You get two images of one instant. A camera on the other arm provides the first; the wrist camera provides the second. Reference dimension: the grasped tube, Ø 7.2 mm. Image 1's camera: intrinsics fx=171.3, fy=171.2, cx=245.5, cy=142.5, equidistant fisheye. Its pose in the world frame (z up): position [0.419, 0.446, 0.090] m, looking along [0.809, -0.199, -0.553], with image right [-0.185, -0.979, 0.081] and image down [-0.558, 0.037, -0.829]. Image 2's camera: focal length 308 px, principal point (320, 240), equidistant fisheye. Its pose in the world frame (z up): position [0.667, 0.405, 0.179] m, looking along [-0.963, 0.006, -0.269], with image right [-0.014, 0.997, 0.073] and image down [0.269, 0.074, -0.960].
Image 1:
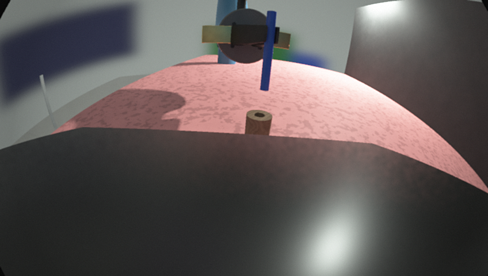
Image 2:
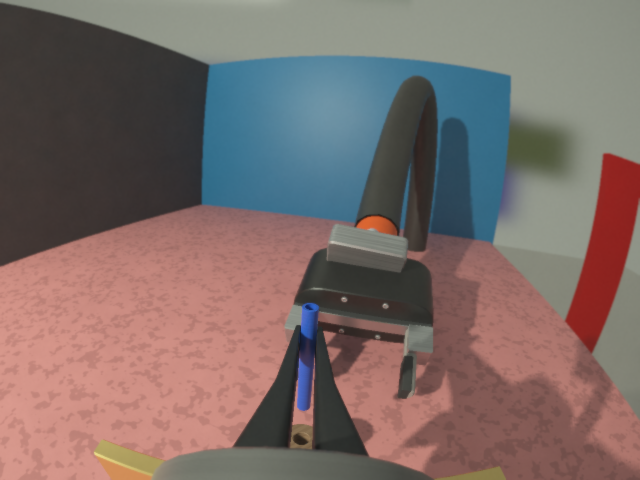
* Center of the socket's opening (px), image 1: (259, 114)
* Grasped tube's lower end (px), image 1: (264, 89)
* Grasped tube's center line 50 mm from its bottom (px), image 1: (270, 28)
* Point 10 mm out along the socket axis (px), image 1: (260, 104)
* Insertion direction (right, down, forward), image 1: [-0.08, 0.83, 0.55]
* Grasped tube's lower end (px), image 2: (303, 405)
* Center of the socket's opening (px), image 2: (301, 438)
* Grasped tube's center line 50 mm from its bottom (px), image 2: (308, 333)
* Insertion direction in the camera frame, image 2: [-0.07, 0.96, 0.27]
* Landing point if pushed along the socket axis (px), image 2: (301, 432)
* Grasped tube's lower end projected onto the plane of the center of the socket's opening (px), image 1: (260, 117)
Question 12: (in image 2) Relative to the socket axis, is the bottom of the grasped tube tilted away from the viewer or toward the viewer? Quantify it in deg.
Away, 3 deg
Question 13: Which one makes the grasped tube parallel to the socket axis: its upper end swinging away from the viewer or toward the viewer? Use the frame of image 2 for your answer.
Away
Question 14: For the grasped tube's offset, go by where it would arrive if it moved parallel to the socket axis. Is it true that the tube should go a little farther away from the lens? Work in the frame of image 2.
No
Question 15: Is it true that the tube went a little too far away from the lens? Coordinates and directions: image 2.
Yes
